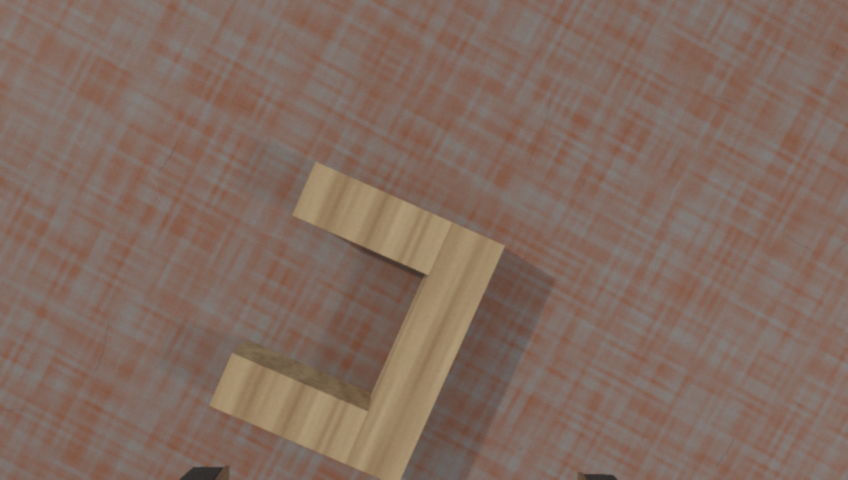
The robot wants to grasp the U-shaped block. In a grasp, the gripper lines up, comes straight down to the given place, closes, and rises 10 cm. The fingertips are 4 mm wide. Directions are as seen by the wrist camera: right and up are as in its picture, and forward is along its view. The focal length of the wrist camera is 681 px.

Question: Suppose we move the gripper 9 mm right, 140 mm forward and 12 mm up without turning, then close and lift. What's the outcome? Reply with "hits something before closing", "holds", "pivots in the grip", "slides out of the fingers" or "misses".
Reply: holds

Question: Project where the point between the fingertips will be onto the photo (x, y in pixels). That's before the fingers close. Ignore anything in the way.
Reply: (436, 322)

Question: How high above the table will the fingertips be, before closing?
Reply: 16 mm

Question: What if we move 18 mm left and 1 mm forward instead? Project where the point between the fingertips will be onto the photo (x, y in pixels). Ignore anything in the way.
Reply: (307, 476)

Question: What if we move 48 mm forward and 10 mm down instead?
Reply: (409, 451)
